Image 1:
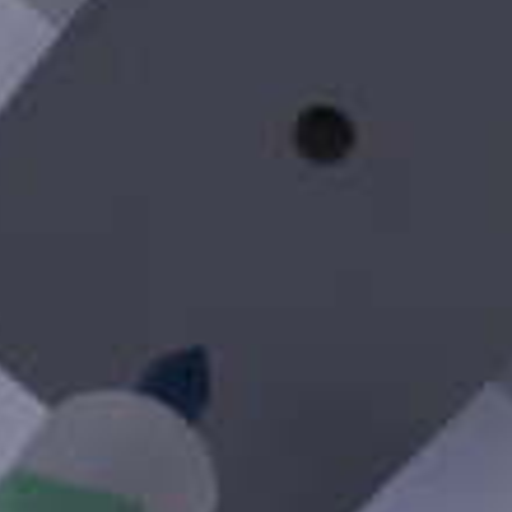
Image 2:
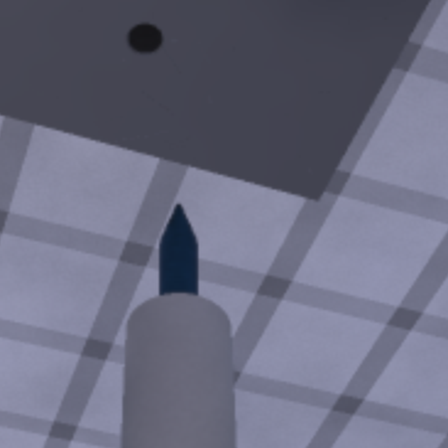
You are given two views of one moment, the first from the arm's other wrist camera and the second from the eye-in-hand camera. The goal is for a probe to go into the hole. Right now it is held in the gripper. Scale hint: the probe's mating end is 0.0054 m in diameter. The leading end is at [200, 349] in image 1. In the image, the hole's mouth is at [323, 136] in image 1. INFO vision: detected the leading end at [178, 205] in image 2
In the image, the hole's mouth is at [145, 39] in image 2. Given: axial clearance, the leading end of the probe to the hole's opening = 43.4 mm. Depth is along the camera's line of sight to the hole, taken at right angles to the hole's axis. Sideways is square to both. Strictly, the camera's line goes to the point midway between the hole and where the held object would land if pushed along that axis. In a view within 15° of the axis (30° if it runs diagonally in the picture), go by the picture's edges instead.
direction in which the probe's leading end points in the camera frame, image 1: [0.31, -0.33, 0.89]
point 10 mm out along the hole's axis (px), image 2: [144, 72]
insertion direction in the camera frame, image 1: [0.31, -0.33, 0.89]
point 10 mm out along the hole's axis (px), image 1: [304, 166]
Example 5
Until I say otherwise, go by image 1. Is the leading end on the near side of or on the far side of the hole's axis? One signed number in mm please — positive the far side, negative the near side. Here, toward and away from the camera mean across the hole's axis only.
+5.8
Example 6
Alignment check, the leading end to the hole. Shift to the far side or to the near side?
near side
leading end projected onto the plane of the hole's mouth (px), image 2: [178, 41]
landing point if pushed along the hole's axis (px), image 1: [299, 186]
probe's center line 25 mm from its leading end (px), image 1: [121, 478]
